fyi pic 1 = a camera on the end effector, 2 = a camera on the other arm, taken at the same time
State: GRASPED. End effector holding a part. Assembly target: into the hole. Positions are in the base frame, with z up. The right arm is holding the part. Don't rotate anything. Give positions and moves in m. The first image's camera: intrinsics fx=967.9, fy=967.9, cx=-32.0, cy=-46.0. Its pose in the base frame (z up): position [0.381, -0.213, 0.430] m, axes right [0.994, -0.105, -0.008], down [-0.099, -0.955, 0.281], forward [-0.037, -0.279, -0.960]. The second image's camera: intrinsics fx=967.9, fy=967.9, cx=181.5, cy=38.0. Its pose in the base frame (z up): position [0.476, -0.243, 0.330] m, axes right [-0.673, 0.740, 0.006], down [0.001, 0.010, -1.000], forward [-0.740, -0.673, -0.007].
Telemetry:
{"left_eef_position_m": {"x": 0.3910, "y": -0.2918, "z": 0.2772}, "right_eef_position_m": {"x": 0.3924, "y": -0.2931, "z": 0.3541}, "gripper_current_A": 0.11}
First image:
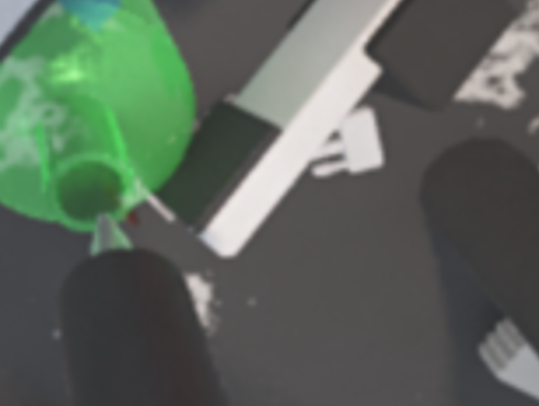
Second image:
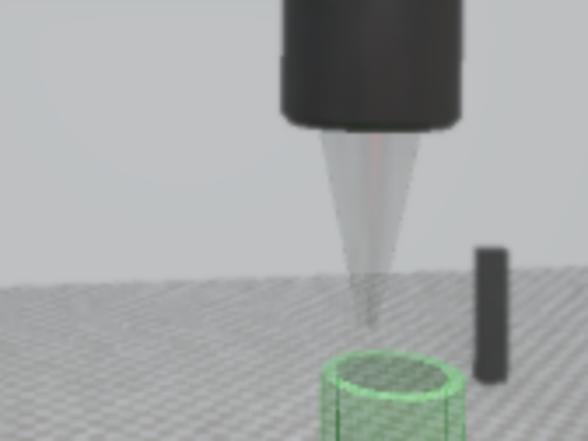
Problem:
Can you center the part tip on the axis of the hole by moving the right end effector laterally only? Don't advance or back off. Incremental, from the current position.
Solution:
{"x": -0.0014, "y": 0.0020, "z": 0.0000}
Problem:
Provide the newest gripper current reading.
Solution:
0.11 A
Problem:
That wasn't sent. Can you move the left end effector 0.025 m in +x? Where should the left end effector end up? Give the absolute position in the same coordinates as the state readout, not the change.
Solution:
{"x": 0.4160, "y": -0.2918, "z": 0.2772}
